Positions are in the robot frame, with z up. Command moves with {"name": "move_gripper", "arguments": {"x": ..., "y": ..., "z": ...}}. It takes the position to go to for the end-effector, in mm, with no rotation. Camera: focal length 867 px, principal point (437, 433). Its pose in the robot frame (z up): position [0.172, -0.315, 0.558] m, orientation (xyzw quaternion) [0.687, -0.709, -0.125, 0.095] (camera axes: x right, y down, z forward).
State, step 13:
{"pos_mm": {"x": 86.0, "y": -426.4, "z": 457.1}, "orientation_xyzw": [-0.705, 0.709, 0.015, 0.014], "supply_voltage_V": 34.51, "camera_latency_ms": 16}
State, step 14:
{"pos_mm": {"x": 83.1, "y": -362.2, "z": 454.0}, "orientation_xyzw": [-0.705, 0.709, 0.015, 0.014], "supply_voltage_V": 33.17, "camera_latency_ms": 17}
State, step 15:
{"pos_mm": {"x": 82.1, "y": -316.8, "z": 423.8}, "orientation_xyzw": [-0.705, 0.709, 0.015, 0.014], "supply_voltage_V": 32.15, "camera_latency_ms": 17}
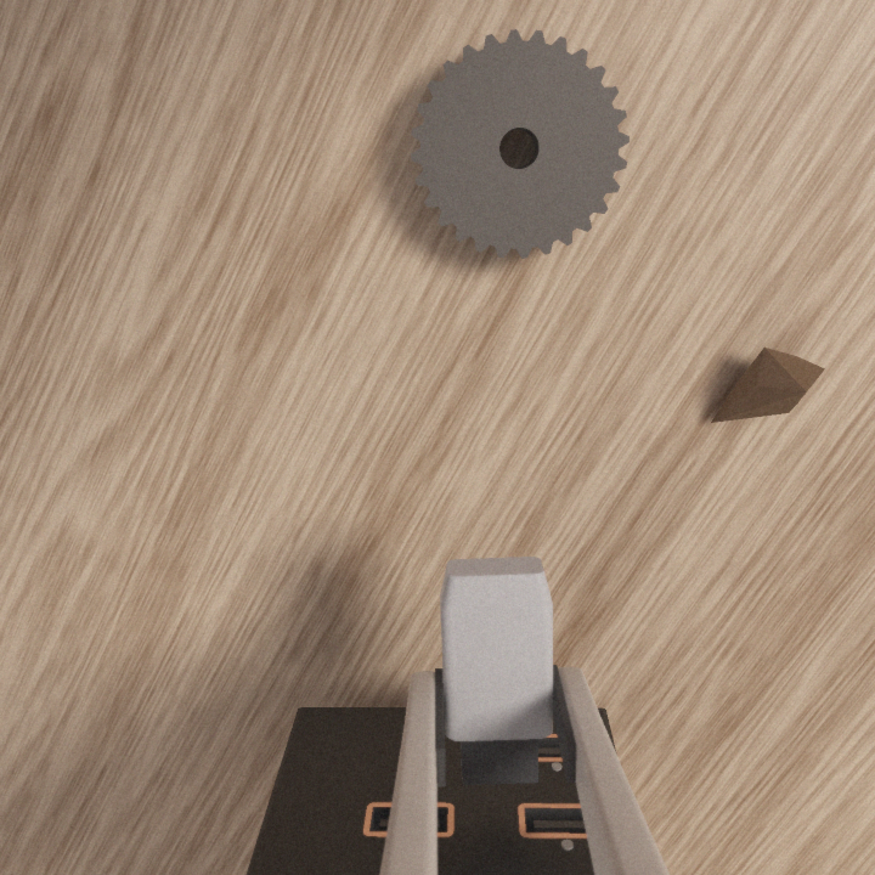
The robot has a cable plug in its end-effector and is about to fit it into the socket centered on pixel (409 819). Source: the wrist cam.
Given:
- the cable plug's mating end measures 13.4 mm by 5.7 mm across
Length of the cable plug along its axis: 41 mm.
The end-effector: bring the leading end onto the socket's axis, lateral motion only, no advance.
{"name": "move_gripper", "arguments": {"x": 82.3, "y": -300.5, "z": 426.2}}
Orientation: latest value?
[-0.705, 0.709, 0.015, 0.014]
